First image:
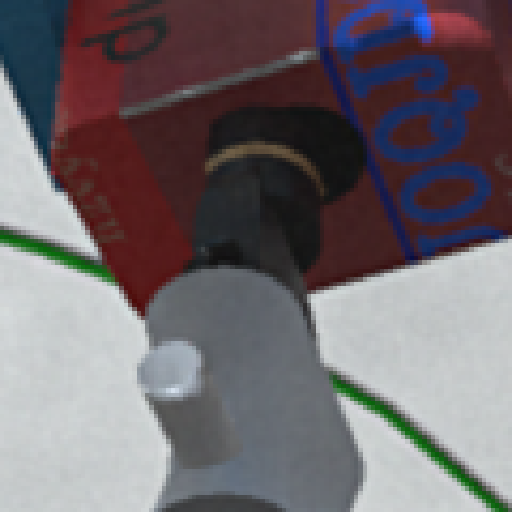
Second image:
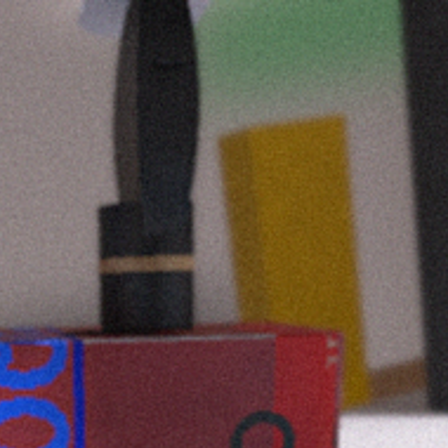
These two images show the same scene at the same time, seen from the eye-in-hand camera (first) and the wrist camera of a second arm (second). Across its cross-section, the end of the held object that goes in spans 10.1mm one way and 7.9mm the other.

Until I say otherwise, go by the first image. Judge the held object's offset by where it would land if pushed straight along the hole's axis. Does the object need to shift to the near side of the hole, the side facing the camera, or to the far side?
far

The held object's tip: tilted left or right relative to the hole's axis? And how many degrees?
Left, 1 degree

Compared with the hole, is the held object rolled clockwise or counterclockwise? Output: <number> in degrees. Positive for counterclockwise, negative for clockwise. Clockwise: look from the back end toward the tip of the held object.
-3

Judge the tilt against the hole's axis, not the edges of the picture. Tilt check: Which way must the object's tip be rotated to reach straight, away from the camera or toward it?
The tip must be rotated 2° away from the camera.
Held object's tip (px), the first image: (257, 152)
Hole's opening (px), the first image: (301, 158)
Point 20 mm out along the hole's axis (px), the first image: (302, 325)
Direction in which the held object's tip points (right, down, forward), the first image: [-0.01, -0.78, 0.62]
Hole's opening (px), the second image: (117, 332)
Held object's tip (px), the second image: (154, 329)
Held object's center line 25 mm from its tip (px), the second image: (151, 31)
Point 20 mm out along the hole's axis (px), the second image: (115, 100)
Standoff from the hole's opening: 0.3 mm
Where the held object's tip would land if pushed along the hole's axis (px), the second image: (154, 333)
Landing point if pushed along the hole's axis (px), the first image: (257, 149)

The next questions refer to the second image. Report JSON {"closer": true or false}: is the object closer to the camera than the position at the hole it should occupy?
{"closer": true}
